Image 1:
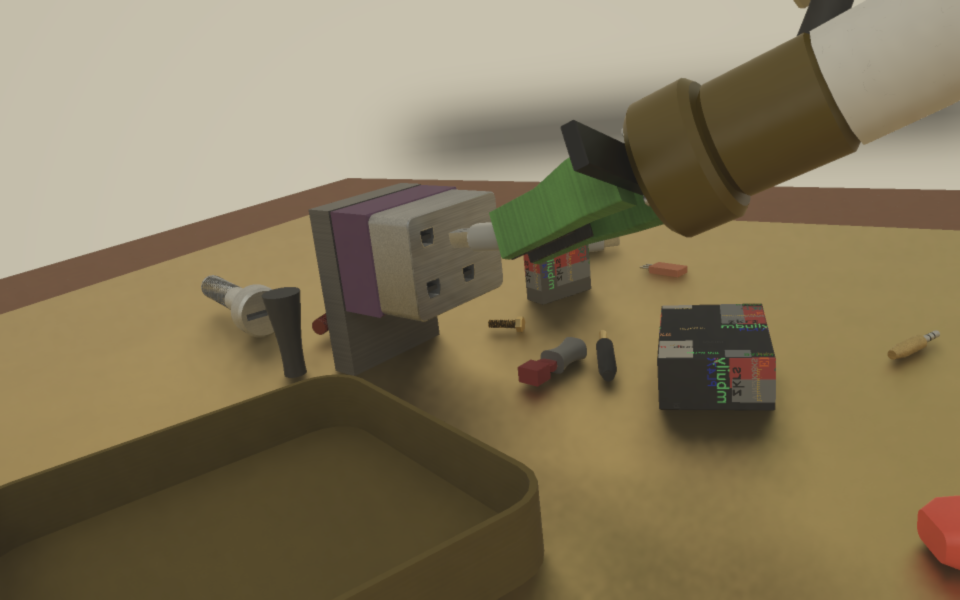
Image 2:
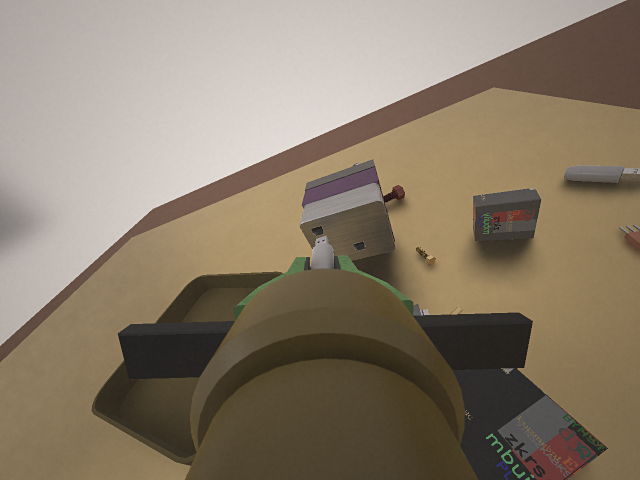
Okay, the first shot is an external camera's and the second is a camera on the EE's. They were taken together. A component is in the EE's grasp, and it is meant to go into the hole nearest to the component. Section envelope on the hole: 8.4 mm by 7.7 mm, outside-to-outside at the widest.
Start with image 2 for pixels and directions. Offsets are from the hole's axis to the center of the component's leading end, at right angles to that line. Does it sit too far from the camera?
No.
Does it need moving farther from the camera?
Yes.
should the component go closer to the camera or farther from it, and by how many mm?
farther from the camera, 1 mm
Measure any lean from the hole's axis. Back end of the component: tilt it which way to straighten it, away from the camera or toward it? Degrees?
Away from the camera, 8°
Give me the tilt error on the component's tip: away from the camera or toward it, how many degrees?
Away from the camera, 8°
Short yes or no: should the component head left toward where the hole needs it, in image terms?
Yes
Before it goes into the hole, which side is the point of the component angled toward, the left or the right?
It's angled toward the left.
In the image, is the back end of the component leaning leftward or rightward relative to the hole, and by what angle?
Rightward, 2°
